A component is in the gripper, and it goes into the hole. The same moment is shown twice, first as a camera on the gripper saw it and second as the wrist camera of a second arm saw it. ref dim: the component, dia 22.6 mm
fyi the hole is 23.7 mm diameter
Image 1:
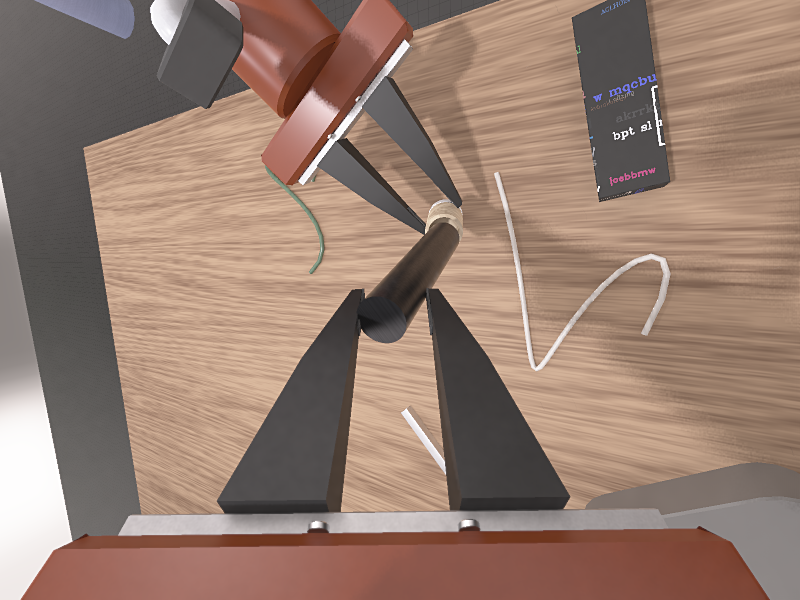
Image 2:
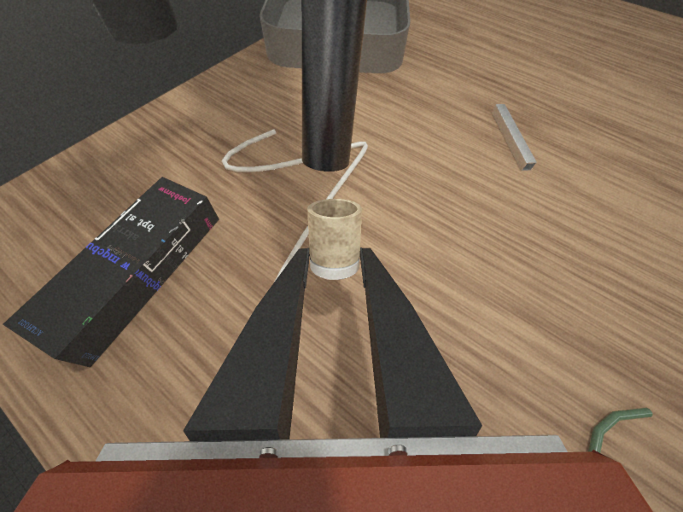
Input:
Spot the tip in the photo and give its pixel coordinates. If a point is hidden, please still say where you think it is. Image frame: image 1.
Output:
(443, 238)
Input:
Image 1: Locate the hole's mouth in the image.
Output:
(443, 232)
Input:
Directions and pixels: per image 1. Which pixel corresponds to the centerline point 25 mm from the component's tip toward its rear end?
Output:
(434, 250)
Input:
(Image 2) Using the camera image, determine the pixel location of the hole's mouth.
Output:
(334, 208)
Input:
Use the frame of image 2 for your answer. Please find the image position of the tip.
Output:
(325, 160)
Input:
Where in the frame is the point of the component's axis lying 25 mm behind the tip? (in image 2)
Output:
(328, 103)
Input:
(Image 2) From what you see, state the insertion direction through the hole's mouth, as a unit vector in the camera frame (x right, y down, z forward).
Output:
[-0.01, 0.86, 0.51]
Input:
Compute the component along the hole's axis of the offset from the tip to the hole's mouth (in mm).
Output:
25.5
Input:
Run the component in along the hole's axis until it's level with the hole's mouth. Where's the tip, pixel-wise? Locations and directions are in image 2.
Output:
(326, 210)
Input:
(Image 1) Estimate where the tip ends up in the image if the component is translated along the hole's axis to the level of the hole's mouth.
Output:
(444, 225)
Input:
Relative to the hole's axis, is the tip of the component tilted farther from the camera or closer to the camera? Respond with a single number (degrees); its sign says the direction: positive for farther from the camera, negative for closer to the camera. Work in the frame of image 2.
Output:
11.4
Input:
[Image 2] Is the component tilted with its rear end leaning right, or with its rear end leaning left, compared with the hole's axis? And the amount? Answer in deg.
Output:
3.9° right
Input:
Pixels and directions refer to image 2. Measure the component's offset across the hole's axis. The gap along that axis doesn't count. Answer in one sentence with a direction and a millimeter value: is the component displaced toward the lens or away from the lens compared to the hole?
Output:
It is displaced 3.6 mm toward the lens.
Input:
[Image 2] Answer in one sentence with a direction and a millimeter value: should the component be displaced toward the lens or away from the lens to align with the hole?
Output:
It should be displaced 3.6 mm away from the lens.
